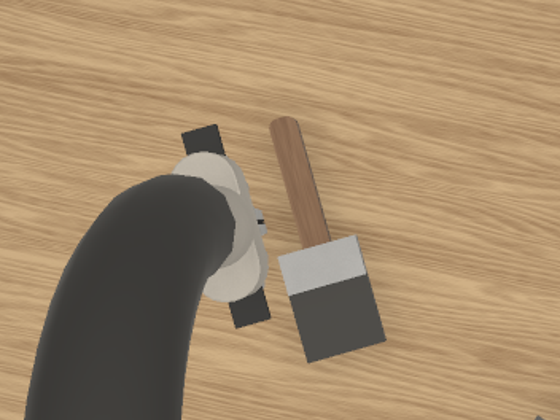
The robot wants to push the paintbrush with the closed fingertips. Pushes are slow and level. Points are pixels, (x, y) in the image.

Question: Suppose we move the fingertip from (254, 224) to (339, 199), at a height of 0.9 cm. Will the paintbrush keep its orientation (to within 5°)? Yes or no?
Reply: No
